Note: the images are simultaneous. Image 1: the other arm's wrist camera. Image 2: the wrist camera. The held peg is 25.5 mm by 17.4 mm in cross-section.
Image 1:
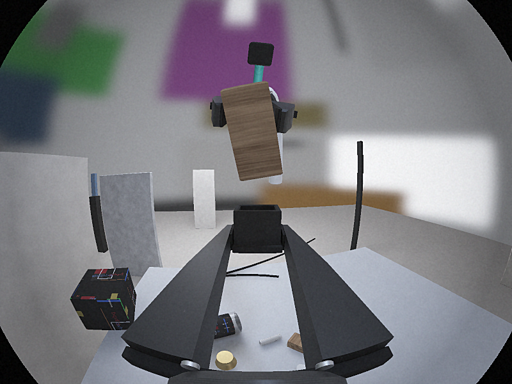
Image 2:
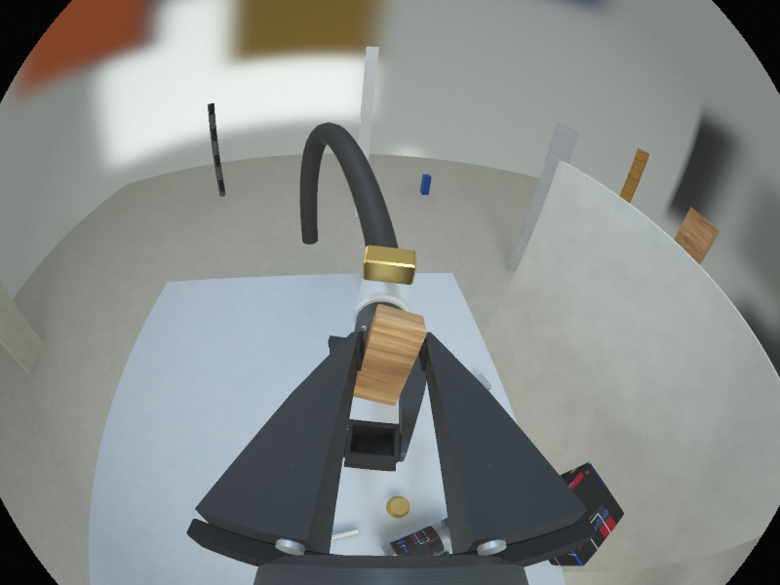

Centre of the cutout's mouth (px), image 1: (257, 207)
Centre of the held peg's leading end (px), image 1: (261, 173)
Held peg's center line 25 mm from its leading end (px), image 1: (253, 134)
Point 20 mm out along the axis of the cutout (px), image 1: (257, 181)
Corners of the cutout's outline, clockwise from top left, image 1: (240, 205), (274, 205), (276, 209), (238, 209)
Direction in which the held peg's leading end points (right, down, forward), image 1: [0.18, 0.88, 0.44]
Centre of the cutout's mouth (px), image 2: (373, 439)
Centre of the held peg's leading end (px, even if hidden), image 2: (374, 392)
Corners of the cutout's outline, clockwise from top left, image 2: (353, 423), (394, 427), (393, 454), (350, 450)
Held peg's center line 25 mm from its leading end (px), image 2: (385, 361)
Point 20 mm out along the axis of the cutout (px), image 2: (374, 429)
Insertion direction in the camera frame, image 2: [-0.11, 0.73, 0.67]
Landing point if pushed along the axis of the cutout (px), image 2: (372, 409)
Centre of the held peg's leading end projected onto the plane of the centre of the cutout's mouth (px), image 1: (261, 213)
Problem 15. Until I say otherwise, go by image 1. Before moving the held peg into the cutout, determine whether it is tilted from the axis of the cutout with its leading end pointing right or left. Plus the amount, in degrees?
Right, 10 degrees
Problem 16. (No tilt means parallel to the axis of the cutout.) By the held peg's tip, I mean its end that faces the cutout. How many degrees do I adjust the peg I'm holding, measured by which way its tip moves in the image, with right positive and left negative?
-10°
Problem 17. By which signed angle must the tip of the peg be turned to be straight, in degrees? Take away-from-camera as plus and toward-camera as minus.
-18°
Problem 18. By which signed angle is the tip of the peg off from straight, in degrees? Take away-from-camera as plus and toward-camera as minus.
+18°
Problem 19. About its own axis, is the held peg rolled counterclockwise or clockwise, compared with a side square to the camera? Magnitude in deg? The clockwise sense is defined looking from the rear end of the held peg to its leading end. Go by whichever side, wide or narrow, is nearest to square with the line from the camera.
Clockwise, 2 degrees
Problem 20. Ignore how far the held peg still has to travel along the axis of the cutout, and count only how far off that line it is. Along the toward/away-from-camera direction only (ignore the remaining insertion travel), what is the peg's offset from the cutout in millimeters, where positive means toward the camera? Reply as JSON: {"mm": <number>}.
{"mm": 21}
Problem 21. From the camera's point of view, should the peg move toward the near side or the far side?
Toward the far side.
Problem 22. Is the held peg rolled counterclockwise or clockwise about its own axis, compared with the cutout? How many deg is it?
Clockwise, 2 degrees
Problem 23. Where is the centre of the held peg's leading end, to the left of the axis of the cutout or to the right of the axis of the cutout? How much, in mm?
Right, 3 mm
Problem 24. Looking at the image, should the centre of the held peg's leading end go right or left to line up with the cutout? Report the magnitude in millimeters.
Left, 3 mm
